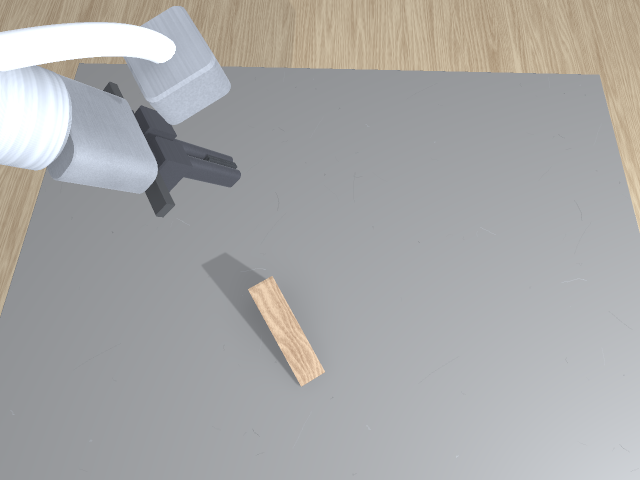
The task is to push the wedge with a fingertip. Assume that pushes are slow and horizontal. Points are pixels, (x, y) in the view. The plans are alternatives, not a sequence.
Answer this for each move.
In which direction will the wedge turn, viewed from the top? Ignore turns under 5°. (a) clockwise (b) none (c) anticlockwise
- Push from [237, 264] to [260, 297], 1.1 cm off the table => b
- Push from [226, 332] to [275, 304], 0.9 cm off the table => a
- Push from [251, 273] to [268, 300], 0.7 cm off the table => b
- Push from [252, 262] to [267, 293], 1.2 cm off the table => b
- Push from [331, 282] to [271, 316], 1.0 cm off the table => c
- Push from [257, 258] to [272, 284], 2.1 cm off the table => b
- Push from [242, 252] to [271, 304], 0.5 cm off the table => b
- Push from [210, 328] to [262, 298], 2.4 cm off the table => a
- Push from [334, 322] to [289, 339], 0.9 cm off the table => a
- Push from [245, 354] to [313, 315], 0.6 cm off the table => c
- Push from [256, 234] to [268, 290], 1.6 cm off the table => b
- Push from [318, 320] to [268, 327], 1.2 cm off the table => a
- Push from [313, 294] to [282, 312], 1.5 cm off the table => c
